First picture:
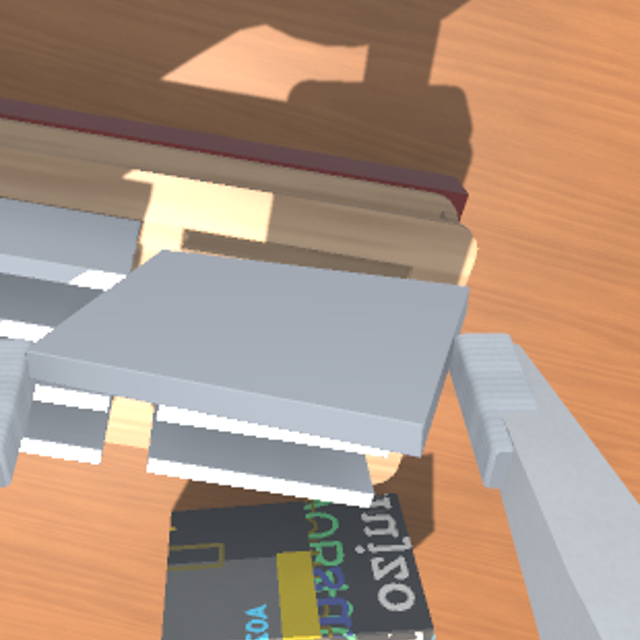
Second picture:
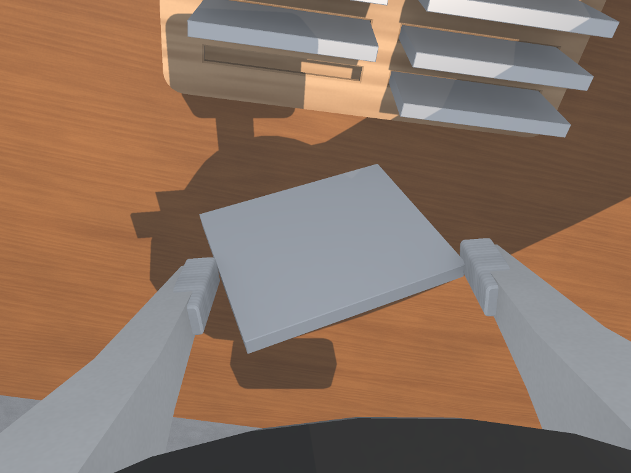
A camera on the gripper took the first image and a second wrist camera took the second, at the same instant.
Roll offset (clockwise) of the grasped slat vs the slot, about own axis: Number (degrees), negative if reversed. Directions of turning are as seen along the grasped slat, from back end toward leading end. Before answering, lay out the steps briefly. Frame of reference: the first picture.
Across its leading end, its midline runs from (163, 260) to (468, 299)
Matched to the slot, that would run from (165, 231) to (460, 330)
So it's rolled about 12° anticlockwise
Final answer: -12

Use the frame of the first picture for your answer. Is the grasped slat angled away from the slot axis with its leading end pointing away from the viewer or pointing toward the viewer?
Away

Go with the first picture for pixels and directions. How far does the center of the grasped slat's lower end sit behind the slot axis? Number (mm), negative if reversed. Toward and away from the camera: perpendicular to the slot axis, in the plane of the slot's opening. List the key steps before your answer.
The first picture: leading end at (304, 278), slot at (295, 258)
The second picture: leading end at (292, 193), slot at (283, 64)
Let g be the gap along the axis, d the offset away from the first picture's camera, and s the offset to the right in the first picture
s ≈ 1.0 mm
In the first picture it looks 3.6 mm out along the axis: 0.43 g + 0.9 d - 0.01 s = 3.6
In the second picture it looks 34.6 mm out along the axis: 0.31 g - 0.86 d + 0.41 s = 34.6
Solving: g = 52.2 mm, d = -20.9 mm
Final answer: -20.9

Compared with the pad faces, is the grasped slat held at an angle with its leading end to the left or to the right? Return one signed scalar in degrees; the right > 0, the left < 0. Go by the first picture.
20

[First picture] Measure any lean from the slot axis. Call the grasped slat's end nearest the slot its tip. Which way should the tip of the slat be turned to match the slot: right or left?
Left
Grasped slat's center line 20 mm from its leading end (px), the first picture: (268, 321)
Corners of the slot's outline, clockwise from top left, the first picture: (185, 229), (410, 268), (404, 286), (181, 249)
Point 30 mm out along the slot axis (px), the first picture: (307, 319)
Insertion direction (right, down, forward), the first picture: [0.05, -0.47, 0.88]
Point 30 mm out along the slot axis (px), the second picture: (278, 96)
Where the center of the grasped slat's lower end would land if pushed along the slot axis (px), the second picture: (297, 119)
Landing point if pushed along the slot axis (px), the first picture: (284, 177)

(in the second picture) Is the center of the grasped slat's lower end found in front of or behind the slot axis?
Behind

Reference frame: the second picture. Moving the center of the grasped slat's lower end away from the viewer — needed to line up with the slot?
No
